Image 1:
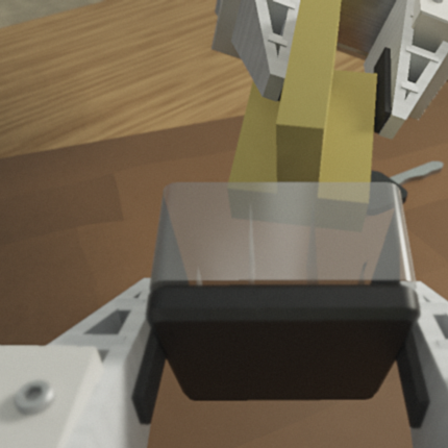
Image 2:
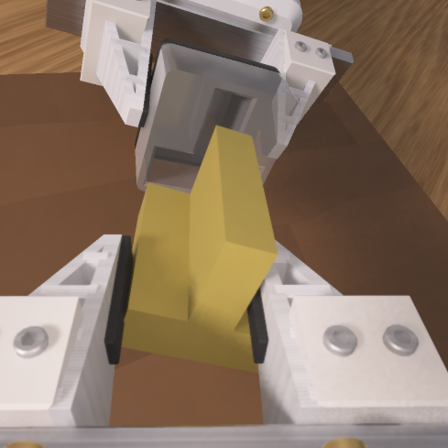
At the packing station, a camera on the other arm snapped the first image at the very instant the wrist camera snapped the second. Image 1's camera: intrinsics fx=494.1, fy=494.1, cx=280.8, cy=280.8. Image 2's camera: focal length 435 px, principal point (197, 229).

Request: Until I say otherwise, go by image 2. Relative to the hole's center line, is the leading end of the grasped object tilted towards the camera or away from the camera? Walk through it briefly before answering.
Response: Leading end at (212, 184)
30 mm back along its center line: (216, 263)
If it were straight, that would be at (234, 270)
The difference has a component of 10.3 px towards the camera
At about 3.19 px/mm, that's 10.3 / 3.19 = 3.2 mm
Its back end leans asin(3.2 / 30) = 6° that way, so its leading end points away from the camera
Answer: away

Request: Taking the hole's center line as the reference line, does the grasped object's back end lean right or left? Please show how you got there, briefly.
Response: Leading end at (212, 184)
30 mm back along its center line: (216, 263)
If it were straight, that would be at (234, 270)
The difference has a component of 15.1 px left
At about 4.84 px/mm, that's 15.1 / 4.84 = 3.1 mm
Its back end leans asin(3.1 / 30) = 6° that way, so its leading end points right
Answer: left

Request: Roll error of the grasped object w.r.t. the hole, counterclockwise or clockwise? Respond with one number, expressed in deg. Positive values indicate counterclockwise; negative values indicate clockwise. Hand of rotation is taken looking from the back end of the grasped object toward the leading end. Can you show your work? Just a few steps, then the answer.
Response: Across its leading end, its midline runs from (152, 168) to (268, 200)
Matched to the hole, that would run from (152, 168) to (268, 199)
So it's rolled about 1° clockwise
Answer: -1

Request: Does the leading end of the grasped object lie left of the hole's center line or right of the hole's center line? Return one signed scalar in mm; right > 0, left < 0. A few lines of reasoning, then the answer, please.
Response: Leading end at (212, 184), hole at (215, 148)
Gap along the axis ≈ 18.1 mm
Pushed straight in, it lands at (202, 146)
Its miss has a component of 12.1 px left
Scale that way ≈ 3.46 px/mm
Offset = 12.1 / 3.46 = 3.5 mm
Answer: -3.5

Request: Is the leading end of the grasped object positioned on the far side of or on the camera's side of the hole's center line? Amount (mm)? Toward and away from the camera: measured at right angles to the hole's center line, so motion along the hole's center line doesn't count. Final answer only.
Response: camera's side, 1.7 mm
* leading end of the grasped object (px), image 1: (297, 182)
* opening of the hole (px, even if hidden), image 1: (280, 251)
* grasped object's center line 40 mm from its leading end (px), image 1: (316, 59)
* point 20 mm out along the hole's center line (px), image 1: (279, 174)
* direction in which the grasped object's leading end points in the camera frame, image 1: [-0.13, 0.87, -0.48]
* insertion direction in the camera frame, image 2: [-0.13, -0.67, 0.73]
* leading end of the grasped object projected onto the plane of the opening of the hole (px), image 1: (300, 252)

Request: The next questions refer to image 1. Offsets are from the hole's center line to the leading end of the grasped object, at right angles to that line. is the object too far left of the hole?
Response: no

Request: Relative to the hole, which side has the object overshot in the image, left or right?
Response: Right

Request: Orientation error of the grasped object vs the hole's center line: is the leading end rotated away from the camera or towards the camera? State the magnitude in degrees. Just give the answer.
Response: away, 2°

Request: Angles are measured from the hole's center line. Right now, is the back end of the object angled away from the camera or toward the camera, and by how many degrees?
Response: Toward the camera, 2 degrees
